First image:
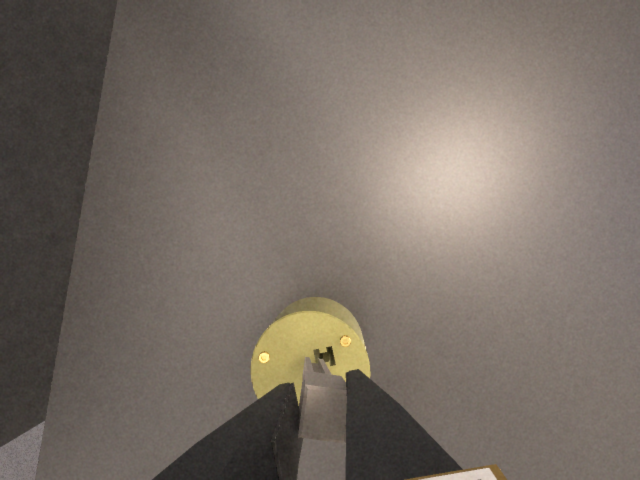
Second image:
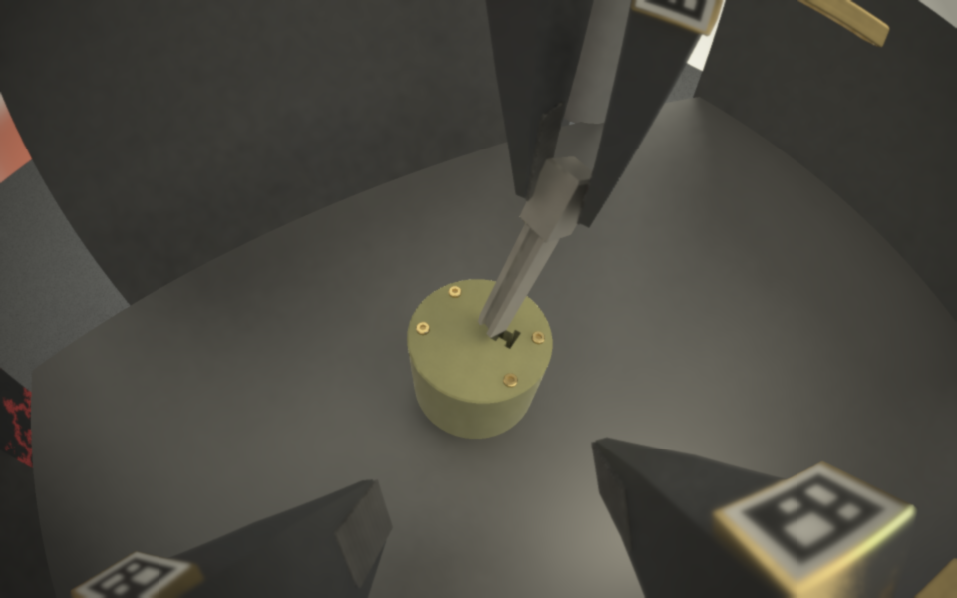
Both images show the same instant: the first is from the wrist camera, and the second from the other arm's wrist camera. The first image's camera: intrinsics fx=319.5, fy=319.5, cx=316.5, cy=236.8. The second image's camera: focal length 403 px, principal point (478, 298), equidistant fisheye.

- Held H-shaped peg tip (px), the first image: (312, 367)
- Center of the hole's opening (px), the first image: (324, 357)
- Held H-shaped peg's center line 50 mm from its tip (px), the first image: (318, 386)
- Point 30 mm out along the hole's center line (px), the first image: (321, 378)
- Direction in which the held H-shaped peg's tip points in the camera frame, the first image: [-0.06, 0.24, 0.97]
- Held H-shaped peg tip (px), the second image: (491, 325)
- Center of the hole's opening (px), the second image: (506, 335)
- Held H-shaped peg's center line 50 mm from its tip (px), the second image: (532, 250)
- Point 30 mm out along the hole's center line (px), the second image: (514, 297)
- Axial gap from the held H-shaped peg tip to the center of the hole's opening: 5.6 mm
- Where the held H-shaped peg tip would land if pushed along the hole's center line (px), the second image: (490, 331)
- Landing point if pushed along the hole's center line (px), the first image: (313, 364)

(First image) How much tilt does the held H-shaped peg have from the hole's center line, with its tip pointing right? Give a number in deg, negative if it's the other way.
-5

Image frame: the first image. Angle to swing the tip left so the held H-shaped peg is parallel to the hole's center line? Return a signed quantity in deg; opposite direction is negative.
-5

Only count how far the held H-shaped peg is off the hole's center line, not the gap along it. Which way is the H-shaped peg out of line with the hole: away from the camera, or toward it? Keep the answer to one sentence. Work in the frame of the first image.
It is out of line away from the camera.

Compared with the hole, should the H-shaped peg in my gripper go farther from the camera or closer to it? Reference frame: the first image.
It should go closer to the camera.

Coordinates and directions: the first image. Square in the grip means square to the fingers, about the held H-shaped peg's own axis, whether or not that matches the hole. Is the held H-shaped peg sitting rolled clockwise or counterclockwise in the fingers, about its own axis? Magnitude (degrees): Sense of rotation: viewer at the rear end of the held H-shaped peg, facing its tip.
Clockwise, 19 degrees

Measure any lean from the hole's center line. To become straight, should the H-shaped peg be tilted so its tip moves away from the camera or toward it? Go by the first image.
It should be tilted so its tip moves toward the camera.

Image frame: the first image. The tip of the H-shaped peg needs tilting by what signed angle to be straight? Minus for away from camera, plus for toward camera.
+13°

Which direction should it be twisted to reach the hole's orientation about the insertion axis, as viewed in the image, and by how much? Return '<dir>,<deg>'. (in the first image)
counterclockwise,20

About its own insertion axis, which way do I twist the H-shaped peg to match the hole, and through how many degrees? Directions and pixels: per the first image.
Counterclockwise, through 20 degrees.
